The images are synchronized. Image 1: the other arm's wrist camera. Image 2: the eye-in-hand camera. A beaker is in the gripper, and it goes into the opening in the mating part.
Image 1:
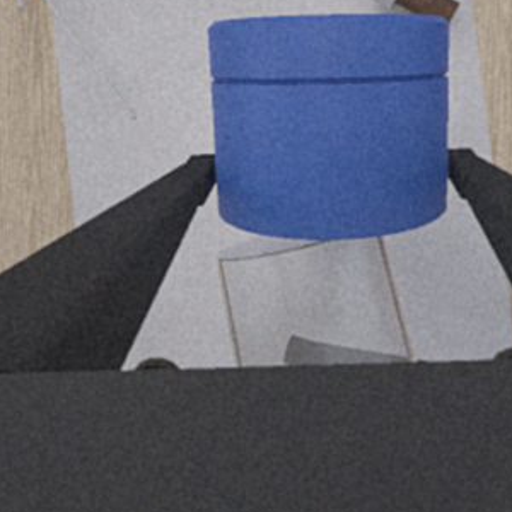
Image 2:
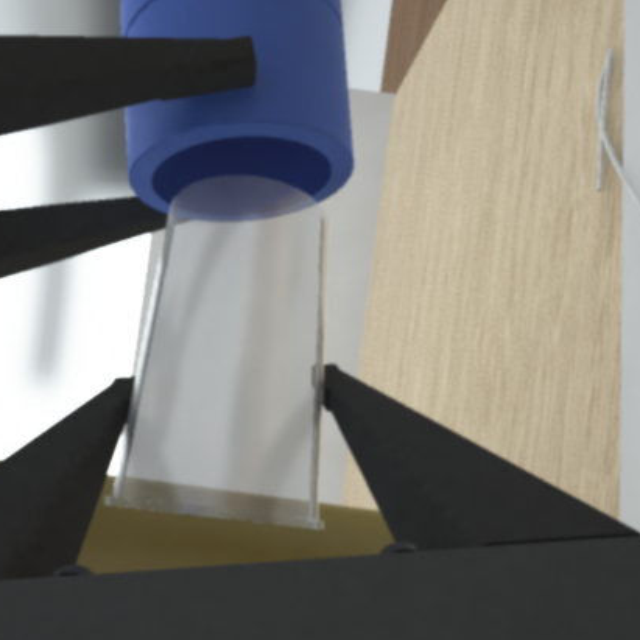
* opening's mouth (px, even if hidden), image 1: (333, 204)
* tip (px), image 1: (297, 234)
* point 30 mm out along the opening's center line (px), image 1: (335, 307)
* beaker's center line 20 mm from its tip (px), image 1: (313, 304)
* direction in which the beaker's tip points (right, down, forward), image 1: [-0.22, -0.98, 0.00]
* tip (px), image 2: (248, 225)
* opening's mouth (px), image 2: (241, 182)
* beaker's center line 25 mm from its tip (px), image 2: (239, 303)
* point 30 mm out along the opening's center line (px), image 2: (248, 288)
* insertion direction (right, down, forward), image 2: [-0.06, -1.00, 0.07]
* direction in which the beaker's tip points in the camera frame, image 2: [0.11, -0.96, 0.27]
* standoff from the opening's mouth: 0.9 cm
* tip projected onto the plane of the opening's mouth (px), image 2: (246, 197)
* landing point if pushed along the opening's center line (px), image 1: (296, 204)
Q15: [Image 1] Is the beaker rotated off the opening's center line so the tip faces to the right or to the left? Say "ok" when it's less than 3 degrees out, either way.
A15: left
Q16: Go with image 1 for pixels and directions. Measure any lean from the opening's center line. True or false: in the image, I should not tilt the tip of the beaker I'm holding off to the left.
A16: True
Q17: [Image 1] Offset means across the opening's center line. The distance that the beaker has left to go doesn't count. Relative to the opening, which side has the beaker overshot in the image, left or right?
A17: Left
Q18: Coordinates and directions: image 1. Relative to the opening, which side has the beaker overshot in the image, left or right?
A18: Left
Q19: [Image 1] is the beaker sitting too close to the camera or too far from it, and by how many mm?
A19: too far from the camera, 2 mm
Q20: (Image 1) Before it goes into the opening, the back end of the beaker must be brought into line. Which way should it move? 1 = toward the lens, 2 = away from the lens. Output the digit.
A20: 2
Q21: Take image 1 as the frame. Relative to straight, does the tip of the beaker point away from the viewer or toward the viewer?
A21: away
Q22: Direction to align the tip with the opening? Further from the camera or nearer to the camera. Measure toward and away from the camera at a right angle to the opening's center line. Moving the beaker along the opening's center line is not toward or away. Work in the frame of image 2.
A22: nearer
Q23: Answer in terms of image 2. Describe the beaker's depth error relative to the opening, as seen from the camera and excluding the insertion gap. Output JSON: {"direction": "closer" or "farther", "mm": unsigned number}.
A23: {"direction": "farther", "mm": 10}
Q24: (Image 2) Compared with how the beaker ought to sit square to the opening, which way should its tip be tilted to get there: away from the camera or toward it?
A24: Toward it
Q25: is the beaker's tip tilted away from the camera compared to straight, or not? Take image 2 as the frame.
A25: yes
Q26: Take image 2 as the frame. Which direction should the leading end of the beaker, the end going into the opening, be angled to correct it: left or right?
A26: left
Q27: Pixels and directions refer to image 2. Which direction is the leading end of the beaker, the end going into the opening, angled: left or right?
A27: right
